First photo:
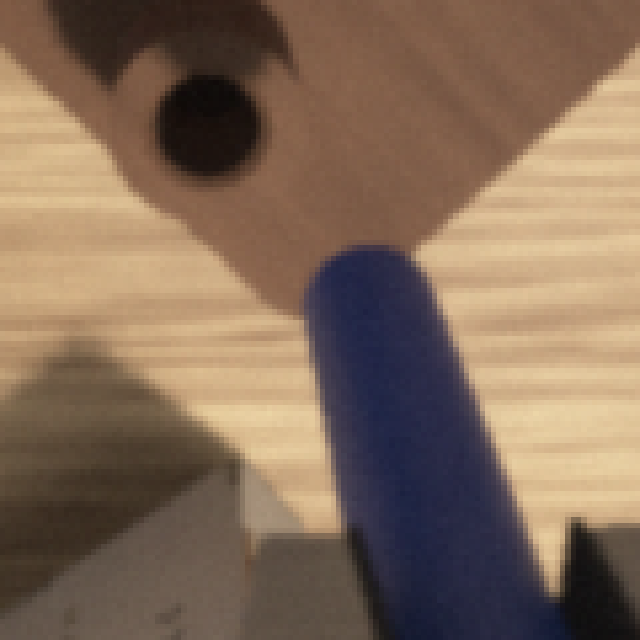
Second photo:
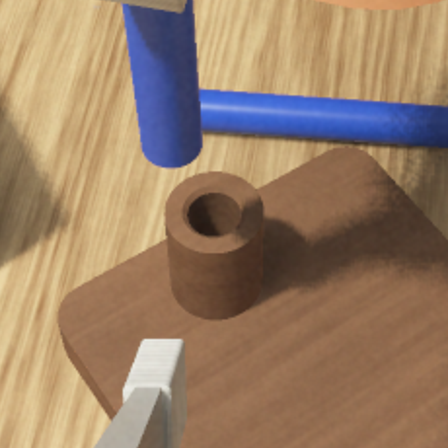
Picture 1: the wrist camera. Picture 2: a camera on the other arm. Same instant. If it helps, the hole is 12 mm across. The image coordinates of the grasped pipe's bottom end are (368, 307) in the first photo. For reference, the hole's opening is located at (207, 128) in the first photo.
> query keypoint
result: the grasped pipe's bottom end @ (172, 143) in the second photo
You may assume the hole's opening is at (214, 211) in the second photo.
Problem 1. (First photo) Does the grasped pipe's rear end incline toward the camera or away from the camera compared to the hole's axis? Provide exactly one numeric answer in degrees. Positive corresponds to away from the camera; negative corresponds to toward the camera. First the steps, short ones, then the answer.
If it were straight, the grasped pipe would be seen about 23° from end-on
It's seen about 23° from end-on
Its rear end leans 23 - 23 = 0°
Final answer: 0

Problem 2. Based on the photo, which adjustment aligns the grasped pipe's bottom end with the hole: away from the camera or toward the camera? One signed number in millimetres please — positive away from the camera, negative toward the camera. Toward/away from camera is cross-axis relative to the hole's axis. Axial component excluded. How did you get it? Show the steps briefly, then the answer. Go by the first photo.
The first photo: tip at (368, 307), hole at (207, 128)
The second photo: tip at (172, 143), hole at (214, 211)
Let g be the gap along the axis, d the offset away from the first photo's camera, and s the offset to the right in the first photo
s ≈ 13.1 mm
In the first photo it looks 15.3 mm out along the axis: 0.27 g + 0.95 d - 0.14 s = 15.3
In the second photo it looks 13.1 mm out along the axis: 0.57 g + 0.07 d - 0.82 s = 13.1
Solving: g = 41.0 mm, d = 6.4 mm
Final answer: -6.4

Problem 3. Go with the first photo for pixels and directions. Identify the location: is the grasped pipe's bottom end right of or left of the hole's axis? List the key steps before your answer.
Tip at (368, 307), hole at (207, 128)
Gap along the axis ≈ 41.4 mm
Pushed straight in, it lands at (332, 167)
Its miss has a component of 119.1 px right
Scale that way ≈ 9.06 px/mm
Offset = 119.1 / 9.06 = 13.1 mm
Final answer: right

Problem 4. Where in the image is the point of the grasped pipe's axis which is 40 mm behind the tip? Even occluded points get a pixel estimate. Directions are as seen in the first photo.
(438, 549)

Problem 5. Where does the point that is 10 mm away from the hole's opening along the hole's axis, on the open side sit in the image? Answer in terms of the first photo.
(207, 154)

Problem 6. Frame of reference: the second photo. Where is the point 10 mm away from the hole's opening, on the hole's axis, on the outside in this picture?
(213, 185)

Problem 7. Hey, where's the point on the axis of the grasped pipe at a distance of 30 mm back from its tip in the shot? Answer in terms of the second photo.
(161, 37)

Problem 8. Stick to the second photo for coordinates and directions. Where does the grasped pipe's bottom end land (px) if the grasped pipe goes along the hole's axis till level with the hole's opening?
(181, 260)
